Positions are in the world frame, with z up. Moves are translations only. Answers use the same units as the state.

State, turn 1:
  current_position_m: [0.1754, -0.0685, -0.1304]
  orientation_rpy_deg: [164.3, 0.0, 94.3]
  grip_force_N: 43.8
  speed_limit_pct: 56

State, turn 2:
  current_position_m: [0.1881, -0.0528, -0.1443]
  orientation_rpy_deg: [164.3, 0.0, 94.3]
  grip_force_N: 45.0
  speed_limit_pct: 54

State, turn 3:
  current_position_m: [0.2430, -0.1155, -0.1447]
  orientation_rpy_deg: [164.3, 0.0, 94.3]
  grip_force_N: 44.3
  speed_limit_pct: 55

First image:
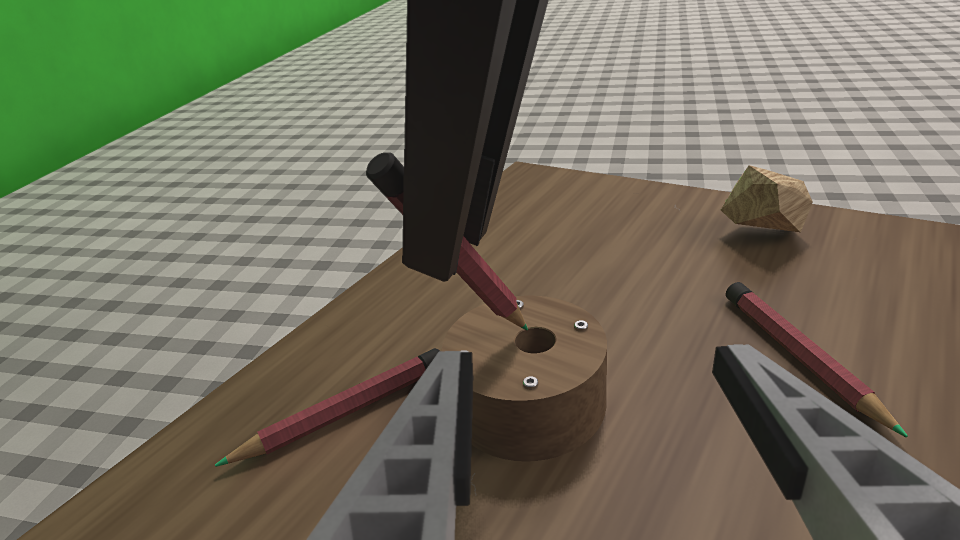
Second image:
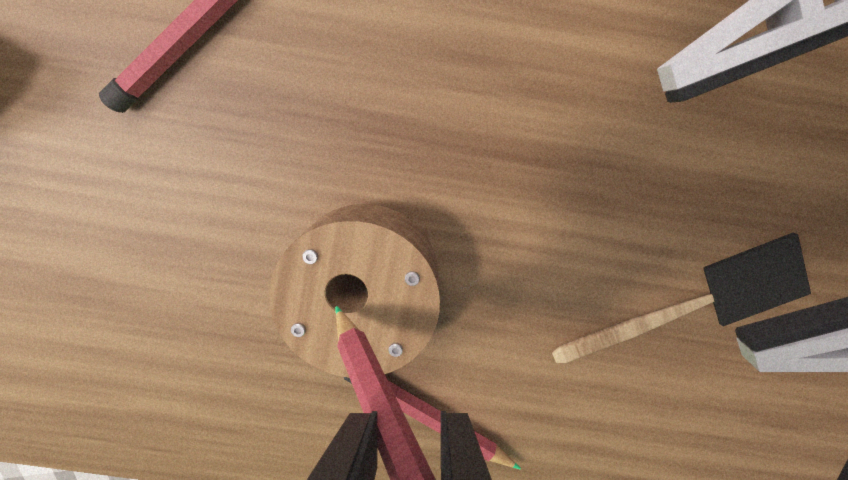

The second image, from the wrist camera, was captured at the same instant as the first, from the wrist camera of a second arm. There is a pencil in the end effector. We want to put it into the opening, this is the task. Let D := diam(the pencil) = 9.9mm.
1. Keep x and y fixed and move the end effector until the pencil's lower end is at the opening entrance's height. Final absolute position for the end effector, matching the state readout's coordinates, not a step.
[0.2430, -0.1155, -0.1460]

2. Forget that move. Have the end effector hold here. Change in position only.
[0.0000, 0.0000, 0.0000]
